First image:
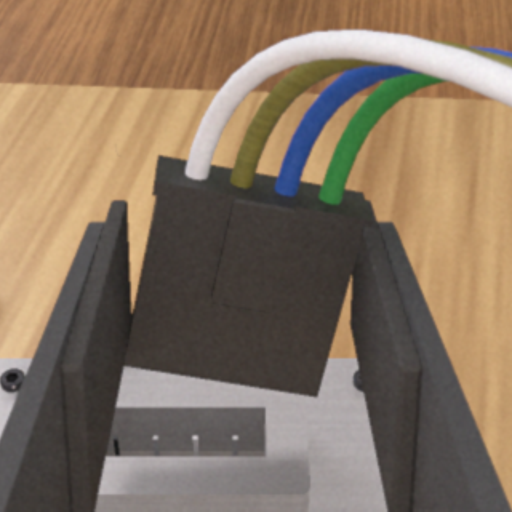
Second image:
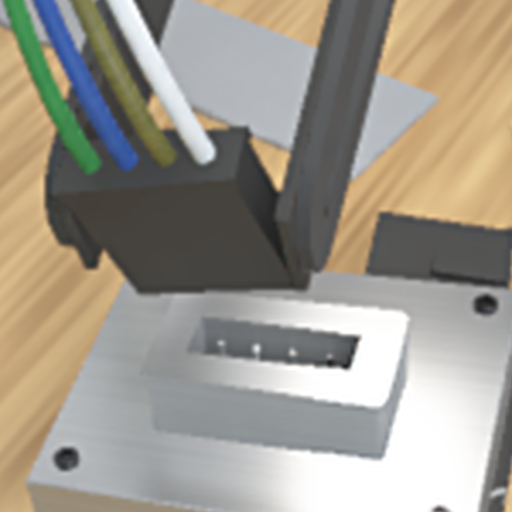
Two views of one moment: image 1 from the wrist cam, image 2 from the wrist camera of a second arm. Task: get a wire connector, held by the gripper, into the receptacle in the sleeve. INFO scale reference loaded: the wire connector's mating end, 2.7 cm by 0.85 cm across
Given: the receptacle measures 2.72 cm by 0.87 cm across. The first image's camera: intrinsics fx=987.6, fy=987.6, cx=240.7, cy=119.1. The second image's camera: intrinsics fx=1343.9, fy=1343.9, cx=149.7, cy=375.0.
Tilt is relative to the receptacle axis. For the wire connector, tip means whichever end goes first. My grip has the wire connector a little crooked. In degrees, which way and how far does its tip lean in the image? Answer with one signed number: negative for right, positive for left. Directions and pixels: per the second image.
-17°
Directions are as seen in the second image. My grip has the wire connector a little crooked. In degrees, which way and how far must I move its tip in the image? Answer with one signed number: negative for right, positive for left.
17°
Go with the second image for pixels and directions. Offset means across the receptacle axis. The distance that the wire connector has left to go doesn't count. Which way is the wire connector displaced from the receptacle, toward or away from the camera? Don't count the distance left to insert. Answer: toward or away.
away
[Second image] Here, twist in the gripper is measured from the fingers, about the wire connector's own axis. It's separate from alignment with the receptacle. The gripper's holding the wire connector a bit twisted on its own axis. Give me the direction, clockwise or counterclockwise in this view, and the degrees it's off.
Counterclockwise, 2°
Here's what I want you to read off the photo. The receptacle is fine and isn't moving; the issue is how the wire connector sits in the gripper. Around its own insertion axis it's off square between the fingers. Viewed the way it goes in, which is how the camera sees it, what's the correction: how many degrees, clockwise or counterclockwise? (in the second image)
2 degrees clockwise
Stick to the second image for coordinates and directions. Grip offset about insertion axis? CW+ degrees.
-2°
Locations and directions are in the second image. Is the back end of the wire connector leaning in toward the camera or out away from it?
toward
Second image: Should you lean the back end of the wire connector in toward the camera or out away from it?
away
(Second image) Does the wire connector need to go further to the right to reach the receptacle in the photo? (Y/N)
Y
